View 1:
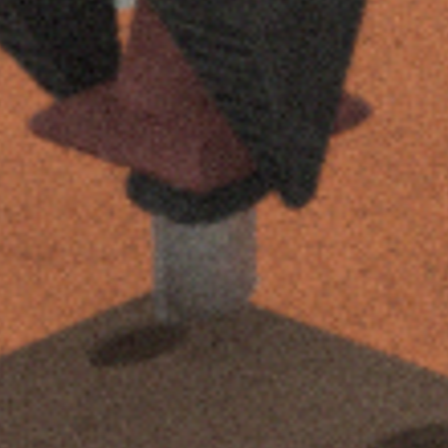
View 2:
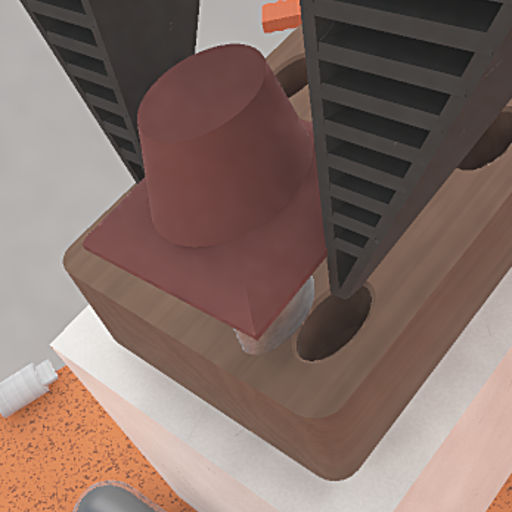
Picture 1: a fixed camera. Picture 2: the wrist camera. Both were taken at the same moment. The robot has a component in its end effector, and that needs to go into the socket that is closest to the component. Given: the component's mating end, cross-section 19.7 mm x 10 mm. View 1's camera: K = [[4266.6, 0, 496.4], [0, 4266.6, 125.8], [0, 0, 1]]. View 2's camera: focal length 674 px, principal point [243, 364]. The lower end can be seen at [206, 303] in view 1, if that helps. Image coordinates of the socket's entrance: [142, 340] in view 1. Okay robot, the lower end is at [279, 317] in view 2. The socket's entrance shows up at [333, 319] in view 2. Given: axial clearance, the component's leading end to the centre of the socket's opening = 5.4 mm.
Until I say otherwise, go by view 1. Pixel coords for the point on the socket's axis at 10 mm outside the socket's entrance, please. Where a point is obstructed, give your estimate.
[139, 279]
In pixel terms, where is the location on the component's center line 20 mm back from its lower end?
[202, 180]
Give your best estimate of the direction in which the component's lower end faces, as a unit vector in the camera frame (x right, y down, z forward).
[0.01, 0.93, 0.38]
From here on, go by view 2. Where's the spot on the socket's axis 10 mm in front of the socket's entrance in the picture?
[327, 287]
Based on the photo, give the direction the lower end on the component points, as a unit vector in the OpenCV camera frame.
[0.24, 0.52, 0.82]
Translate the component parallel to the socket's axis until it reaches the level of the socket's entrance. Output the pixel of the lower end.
[284, 333]
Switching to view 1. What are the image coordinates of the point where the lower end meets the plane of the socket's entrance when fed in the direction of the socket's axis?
[208, 335]
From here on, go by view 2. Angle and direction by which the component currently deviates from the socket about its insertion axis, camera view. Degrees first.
2° counterclockwise
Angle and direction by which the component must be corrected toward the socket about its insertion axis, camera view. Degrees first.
2° clockwise
